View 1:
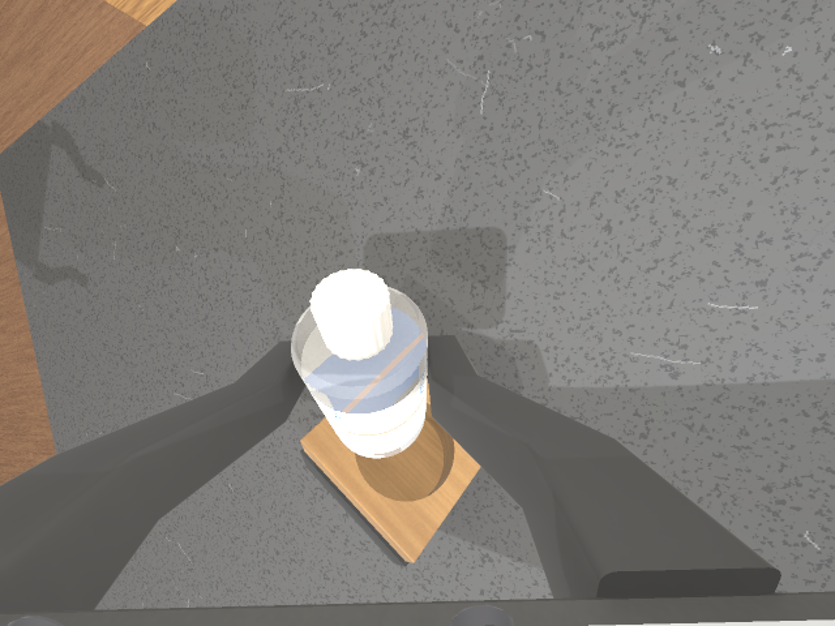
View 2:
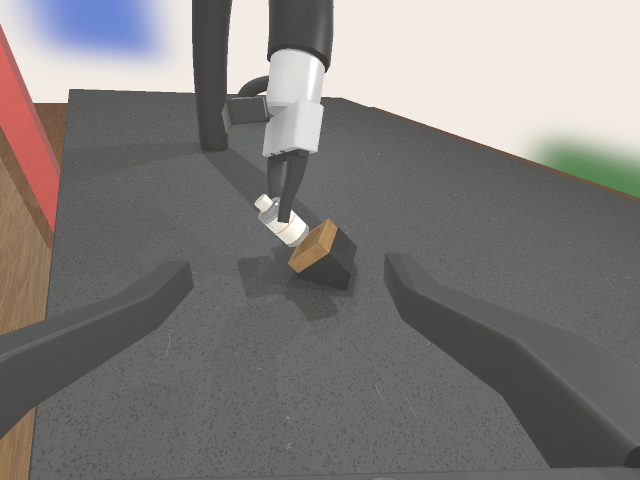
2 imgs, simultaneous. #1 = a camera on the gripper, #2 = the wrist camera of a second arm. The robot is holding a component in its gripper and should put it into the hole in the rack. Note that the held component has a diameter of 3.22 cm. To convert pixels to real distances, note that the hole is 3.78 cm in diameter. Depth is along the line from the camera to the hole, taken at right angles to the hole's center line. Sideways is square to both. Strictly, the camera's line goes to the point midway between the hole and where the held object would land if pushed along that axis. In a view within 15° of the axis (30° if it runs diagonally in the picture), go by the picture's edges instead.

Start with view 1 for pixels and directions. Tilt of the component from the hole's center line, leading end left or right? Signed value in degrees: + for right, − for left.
11
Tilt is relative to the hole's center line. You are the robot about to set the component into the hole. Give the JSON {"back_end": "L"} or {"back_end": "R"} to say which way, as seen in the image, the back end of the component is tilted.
{"back_end": "L"}
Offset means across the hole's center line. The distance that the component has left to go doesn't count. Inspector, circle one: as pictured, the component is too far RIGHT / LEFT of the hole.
Left
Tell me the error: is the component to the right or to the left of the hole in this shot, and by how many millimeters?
To the left, 13.2 millimeters
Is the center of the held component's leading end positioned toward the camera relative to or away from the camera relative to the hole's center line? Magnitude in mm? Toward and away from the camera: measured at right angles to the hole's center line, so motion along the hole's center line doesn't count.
away, 3.1 mm
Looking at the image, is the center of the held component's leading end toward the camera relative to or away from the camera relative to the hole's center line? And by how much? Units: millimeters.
away, 3.1 mm
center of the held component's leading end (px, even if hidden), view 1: [380, 412]
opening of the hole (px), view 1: [405, 444]
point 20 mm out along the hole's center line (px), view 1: [414, 430]
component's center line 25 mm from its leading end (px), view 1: [372, 381]
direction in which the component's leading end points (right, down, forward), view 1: [0.03, 0.59, 0.81]
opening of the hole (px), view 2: [309, 239]
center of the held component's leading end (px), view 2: [299, 237]
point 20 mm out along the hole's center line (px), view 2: [297, 227]
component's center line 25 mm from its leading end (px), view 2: [285, 223]
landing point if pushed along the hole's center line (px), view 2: [307, 244]
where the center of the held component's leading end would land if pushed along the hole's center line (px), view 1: [377, 422]
